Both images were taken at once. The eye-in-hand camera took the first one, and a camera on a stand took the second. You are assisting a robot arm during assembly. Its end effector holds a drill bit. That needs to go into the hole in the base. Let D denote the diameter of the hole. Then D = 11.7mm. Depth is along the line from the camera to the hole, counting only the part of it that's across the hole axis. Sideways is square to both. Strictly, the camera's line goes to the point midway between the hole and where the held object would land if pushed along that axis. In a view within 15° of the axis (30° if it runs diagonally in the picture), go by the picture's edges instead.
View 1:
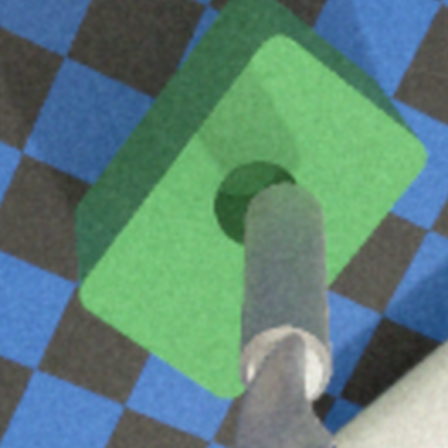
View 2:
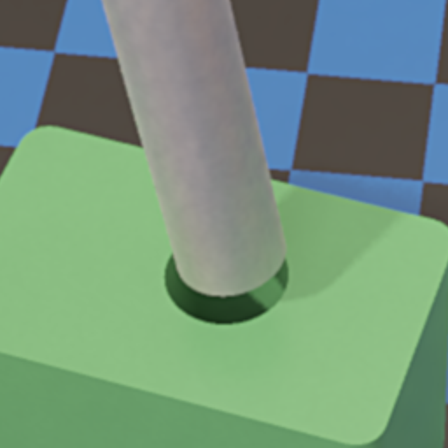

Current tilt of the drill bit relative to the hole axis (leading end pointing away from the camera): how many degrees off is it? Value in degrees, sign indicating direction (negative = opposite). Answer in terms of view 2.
-5.5
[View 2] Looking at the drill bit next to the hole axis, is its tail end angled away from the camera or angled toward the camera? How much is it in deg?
5.5° away
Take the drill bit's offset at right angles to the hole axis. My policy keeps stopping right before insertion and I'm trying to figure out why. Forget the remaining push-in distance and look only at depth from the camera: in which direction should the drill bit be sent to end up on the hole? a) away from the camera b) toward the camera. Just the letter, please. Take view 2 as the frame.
a
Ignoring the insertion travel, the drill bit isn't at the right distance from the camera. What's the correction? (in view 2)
Move it farther from the camera.
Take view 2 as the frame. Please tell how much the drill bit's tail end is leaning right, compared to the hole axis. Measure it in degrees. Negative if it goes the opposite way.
-7.6
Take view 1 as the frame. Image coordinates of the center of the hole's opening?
[258, 204]
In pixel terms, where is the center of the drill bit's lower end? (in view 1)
[285, 217]
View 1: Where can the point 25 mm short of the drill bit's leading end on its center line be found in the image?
[285, 305]
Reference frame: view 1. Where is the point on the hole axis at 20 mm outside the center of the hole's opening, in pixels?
[277, 255]
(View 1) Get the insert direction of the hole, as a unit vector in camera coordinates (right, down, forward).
[-0.13, -0.46, 0.88]
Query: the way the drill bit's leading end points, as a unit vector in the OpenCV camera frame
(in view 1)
[0.00, -0.55, 0.84]
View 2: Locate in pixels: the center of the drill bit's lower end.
[233, 262]
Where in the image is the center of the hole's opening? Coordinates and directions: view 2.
[226, 275]
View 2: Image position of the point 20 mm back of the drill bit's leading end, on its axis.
[192, 102]
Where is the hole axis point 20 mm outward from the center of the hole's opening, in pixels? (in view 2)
[217, 132]
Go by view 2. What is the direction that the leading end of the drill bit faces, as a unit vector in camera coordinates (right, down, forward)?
[0.13, 0.69, 0.71]
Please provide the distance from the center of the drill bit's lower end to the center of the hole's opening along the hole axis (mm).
5.3
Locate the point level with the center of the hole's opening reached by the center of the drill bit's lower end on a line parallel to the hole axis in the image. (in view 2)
[235, 297]
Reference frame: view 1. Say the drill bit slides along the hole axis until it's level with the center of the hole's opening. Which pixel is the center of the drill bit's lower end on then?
[279, 204]
